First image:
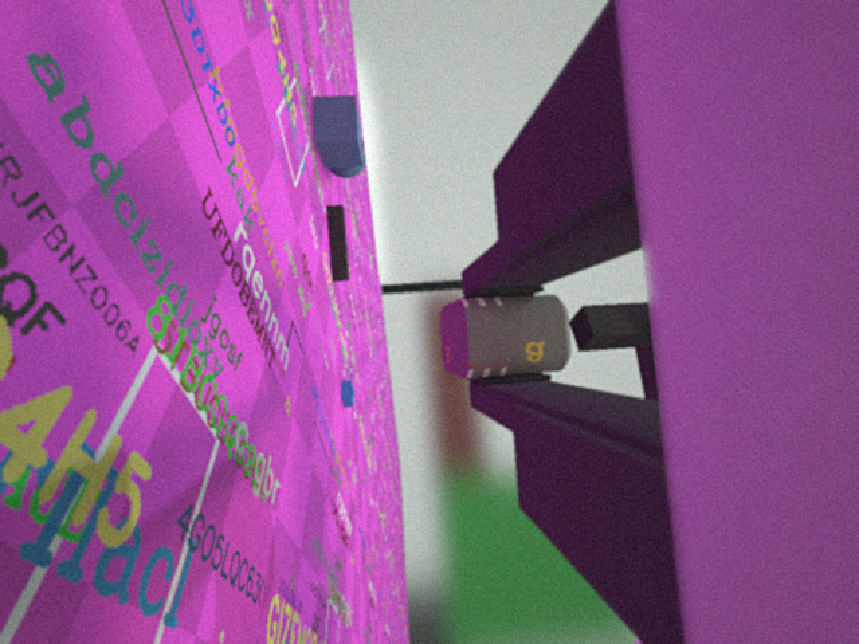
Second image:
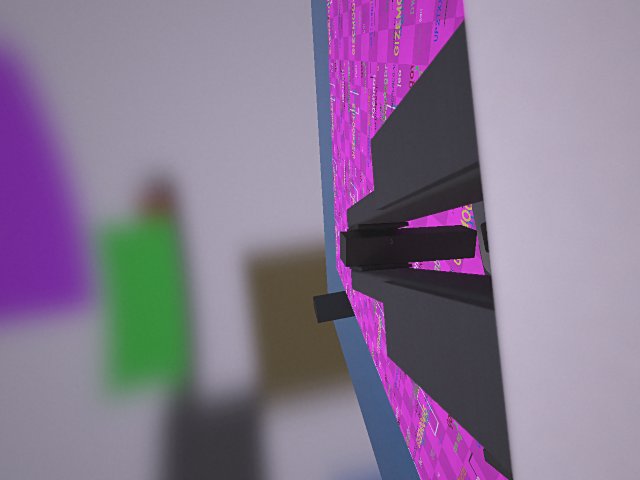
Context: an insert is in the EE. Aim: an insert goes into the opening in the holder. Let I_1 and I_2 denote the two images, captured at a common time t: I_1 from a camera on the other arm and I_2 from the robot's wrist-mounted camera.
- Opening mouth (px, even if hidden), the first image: (547, 335)
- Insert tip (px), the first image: (580, 328)
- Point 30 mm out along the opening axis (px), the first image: (638, 330)
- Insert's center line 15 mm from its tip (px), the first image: (626, 326)
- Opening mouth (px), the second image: (492, 235)
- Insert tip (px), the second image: (467, 240)
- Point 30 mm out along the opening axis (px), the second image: (419, 239)
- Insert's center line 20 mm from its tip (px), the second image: (418, 244)
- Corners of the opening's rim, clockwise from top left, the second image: (480, 223), (500, 215), (507, 248), (485, 253)
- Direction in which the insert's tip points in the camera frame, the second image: [0.99, -0.05, 0.14]
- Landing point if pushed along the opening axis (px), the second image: (491, 239)
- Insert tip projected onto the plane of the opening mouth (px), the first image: (549, 330)
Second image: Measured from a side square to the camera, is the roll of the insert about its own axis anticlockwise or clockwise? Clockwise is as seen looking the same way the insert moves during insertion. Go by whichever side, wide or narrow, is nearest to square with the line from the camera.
Clockwise
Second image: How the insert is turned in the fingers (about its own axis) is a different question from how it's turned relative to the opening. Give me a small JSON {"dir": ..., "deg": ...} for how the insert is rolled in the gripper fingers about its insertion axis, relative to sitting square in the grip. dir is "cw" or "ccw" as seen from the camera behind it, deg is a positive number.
{"dir": "cw", "deg": 18}
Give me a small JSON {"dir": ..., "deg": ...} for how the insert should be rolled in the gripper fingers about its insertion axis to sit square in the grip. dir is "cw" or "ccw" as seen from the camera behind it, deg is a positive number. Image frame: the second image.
{"dir": "ccw", "deg": 18}
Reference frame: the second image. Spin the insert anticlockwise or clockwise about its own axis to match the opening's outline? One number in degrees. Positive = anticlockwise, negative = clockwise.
26
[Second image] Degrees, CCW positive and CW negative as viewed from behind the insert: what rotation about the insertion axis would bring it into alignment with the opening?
26°
